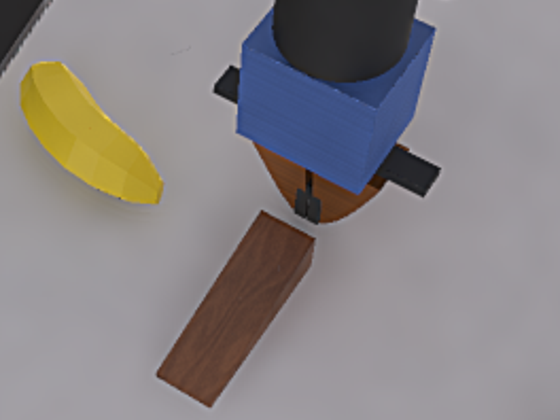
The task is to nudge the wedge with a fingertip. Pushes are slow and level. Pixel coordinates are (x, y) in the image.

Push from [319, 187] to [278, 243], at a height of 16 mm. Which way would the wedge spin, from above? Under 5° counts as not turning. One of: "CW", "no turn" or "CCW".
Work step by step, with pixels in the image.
In the image, it goes mostly down.
The center of mass is at [249, 292]. Projected to the push's height, it's at [250, 283].
The push's line passes through the center of mass.
Pushing down, through the center of mass, slides it with almost no turn.
Answer: no turn
